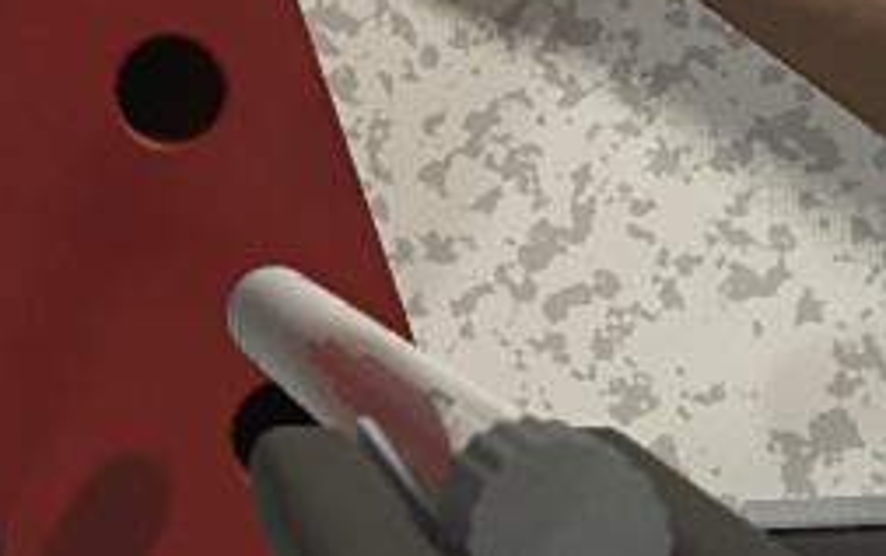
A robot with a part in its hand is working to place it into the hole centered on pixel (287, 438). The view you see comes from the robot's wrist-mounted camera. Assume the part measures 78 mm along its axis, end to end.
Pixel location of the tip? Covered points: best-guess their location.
(273, 314)

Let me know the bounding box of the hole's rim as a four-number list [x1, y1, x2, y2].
[232, 383, 342, 494]

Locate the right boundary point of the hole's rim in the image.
(342, 439)

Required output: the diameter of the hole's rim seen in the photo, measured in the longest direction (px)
112 px

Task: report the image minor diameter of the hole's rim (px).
109 px

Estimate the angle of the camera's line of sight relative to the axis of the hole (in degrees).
15°

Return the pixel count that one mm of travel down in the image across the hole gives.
11.3

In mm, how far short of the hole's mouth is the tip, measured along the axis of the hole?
Unclear from nearly end-on: roughly 7 to 29 mm. A side view would settle it.

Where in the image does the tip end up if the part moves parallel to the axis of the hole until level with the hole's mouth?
(256, 293)

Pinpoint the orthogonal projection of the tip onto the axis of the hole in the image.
(306, 468)

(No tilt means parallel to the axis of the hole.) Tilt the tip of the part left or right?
Right

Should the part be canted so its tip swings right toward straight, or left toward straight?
Right

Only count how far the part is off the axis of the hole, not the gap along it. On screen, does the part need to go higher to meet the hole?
No

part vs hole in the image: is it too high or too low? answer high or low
high

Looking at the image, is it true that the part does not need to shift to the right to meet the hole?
No

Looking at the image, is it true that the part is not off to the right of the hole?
Yes

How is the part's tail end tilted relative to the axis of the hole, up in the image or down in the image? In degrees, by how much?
up, 1°

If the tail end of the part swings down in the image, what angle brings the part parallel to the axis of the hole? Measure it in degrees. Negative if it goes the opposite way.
1

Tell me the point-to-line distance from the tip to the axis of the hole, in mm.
13.2 mm

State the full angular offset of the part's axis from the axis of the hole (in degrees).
3°
